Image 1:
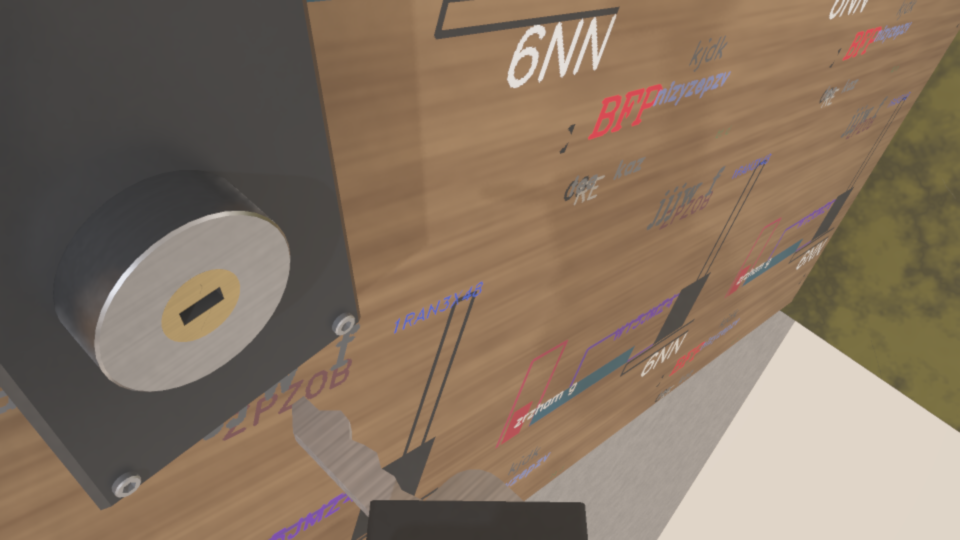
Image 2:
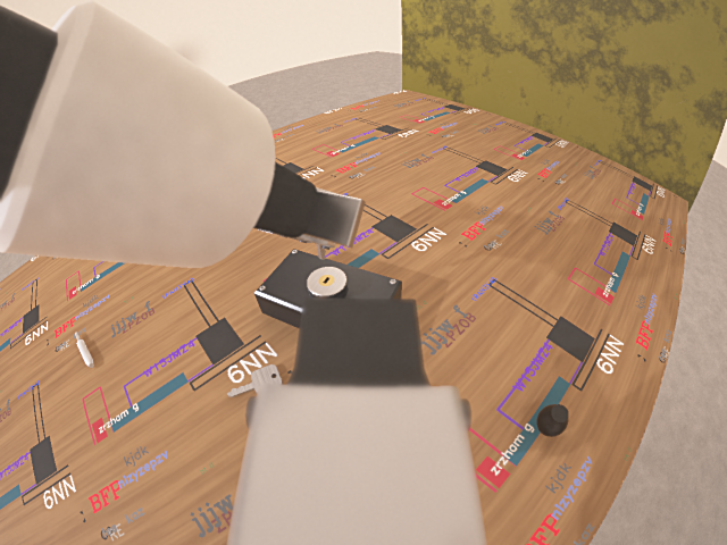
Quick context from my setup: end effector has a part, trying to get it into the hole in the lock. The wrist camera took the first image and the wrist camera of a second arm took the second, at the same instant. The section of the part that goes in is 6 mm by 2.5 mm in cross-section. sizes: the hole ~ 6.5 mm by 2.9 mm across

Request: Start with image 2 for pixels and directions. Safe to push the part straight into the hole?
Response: Yes. It's lined up and straight, so slide it straight in.
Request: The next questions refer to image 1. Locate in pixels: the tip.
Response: (299, 405)
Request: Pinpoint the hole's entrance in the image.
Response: (201, 305)
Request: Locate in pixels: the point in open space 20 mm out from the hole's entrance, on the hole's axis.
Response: (292, 398)
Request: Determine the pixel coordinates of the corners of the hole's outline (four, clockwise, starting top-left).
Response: (178, 313), (219, 286), (224, 298), (184, 325)
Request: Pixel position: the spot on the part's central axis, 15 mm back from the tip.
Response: (378, 485)
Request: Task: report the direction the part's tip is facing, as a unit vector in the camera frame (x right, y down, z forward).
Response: [-0.70, -0.56, 0.44]
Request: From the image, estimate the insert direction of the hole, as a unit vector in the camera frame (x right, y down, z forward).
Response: [-0.70, -0.56, 0.44]
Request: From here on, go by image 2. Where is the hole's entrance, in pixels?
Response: (326, 280)
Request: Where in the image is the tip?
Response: (323, 258)
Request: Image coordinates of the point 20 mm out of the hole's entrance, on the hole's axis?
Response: (323, 260)
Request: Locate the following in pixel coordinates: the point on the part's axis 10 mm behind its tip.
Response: (321, 247)
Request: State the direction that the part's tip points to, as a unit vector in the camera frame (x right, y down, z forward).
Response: [0.05, 0.71, 0.70]
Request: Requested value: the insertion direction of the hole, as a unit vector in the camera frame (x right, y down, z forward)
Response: [0.05, 0.72, 0.70]
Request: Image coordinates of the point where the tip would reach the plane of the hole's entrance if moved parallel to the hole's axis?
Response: (326, 280)
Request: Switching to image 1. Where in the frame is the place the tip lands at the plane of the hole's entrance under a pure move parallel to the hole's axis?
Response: (202, 306)
